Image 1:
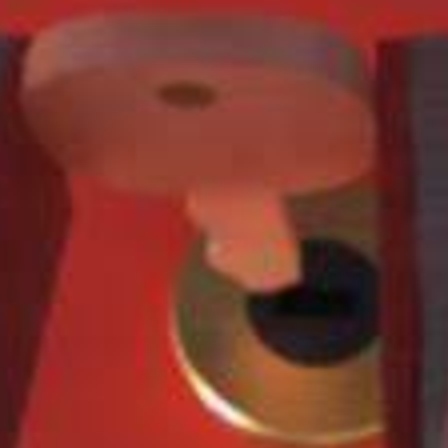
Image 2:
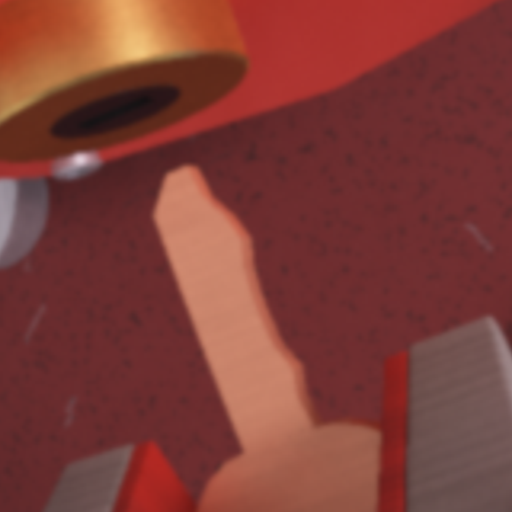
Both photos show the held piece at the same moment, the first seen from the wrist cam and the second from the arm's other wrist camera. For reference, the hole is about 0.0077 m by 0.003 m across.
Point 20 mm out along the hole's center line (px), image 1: (303, 233)
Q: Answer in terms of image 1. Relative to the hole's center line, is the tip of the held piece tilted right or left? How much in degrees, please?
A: 1 deg right
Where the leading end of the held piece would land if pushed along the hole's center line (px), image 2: (156, 95)
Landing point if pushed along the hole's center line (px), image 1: (268, 299)
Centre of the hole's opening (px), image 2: (115, 112)
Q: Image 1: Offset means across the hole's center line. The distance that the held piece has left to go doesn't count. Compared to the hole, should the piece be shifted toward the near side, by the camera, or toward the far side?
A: Toward the near side, 1.2 mm.
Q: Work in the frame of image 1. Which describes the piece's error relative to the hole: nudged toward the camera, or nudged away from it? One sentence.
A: It's nudged away from the camera.
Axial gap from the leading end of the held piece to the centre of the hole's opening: 7.7 mm
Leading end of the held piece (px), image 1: (261, 275)
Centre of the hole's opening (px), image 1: (316, 302)
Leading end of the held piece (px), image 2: (182, 171)
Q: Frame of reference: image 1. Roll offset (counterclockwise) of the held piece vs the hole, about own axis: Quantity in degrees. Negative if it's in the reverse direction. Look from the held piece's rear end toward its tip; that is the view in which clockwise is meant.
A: +3
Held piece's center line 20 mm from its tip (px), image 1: (234, 200)
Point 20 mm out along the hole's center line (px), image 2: (183, 313)
